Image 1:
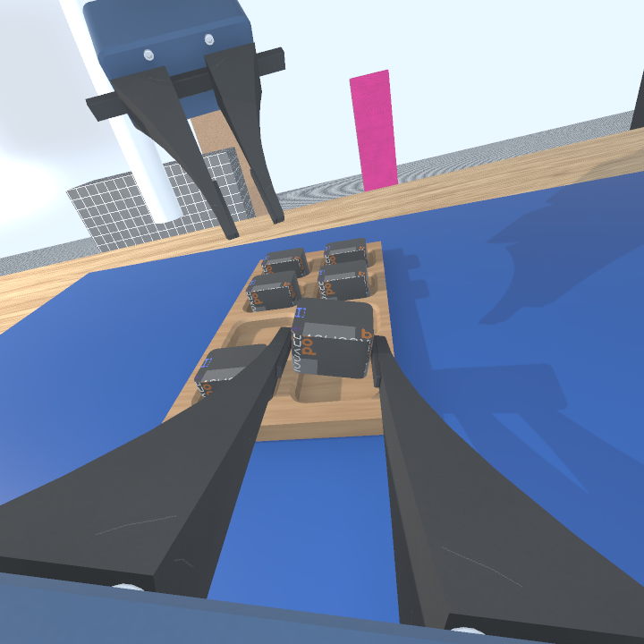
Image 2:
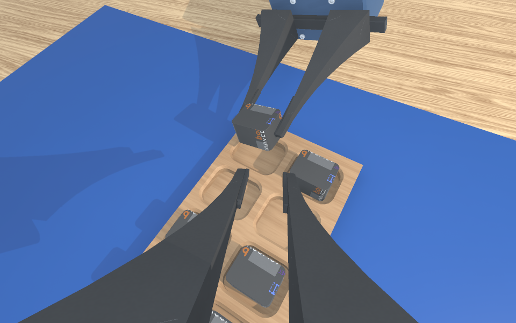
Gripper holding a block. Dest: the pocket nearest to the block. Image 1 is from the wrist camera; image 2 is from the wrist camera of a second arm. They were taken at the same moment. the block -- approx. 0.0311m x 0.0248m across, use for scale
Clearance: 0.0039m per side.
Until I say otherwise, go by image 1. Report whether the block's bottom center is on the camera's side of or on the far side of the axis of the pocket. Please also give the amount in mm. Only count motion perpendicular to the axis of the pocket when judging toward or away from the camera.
camera's side, 4.8 mm
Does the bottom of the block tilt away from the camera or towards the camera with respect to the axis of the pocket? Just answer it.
away
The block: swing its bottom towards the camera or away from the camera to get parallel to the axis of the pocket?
towards
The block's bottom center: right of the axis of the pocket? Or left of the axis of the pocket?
left
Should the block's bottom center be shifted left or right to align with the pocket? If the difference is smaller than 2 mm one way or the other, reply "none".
none
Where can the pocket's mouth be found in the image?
(337, 372)
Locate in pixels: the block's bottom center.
(330, 355)
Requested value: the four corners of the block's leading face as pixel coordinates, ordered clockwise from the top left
(299, 333), (366, 339), (367, 380), (290, 372)
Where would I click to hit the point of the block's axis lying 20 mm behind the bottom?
(333, 318)
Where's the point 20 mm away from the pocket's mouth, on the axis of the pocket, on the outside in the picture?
(329, 337)
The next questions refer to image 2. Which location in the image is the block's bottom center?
(261, 136)
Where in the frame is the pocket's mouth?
(258, 150)
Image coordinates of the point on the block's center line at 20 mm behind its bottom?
(255, 116)
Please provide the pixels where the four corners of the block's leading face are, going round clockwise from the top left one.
(253, 122), (286, 130), (270, 152), (237, 141)
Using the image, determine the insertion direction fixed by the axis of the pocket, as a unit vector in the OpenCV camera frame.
[0.04, 0.50, 0.86]
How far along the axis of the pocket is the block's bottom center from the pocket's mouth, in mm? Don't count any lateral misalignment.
14.1 mm
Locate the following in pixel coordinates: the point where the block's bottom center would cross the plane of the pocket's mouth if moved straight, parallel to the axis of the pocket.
(261, 146)
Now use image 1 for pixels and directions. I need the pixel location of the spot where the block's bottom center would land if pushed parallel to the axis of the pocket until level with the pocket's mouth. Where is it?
(336, 379)
